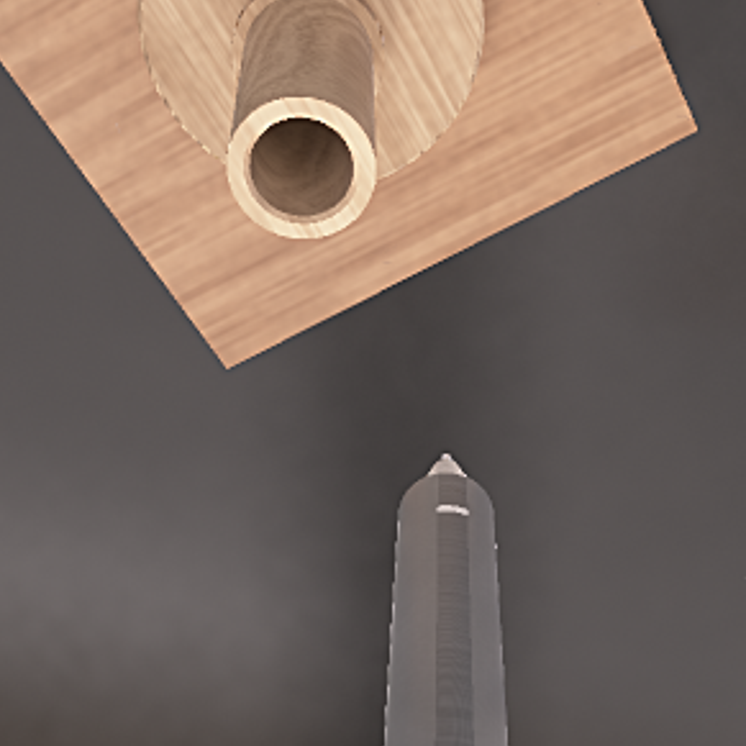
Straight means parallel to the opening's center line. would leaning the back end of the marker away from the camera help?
yes
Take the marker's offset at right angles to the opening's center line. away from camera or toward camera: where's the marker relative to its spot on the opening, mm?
away from camera, 32.1 mm
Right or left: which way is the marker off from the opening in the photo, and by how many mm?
Right, 21.1 mm
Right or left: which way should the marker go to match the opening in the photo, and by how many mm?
Left, 21.1 mm
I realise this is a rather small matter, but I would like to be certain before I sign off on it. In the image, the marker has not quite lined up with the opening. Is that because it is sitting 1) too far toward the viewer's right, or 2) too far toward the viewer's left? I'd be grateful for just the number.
1
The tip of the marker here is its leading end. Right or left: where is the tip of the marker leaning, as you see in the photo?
right
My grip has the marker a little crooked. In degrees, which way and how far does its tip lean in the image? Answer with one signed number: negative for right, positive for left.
-3°
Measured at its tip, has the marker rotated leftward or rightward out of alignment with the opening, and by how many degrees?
Rightward, 3°
